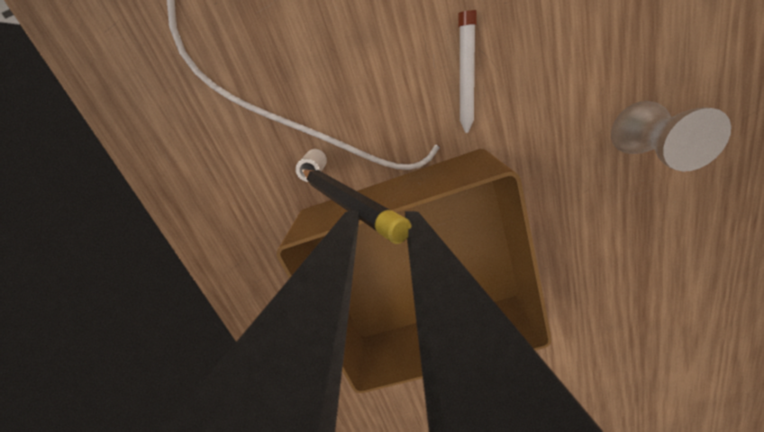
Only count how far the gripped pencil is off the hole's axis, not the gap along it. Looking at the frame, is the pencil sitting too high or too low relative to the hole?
Too high
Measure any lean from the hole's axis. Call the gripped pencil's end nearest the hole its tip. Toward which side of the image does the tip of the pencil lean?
Left
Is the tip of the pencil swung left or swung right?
It's swung left.
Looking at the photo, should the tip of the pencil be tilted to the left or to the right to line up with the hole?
To the right.
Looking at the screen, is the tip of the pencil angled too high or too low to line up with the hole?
Too low
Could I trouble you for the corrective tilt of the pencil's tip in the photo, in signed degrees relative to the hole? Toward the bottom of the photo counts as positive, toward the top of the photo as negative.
-2.3°
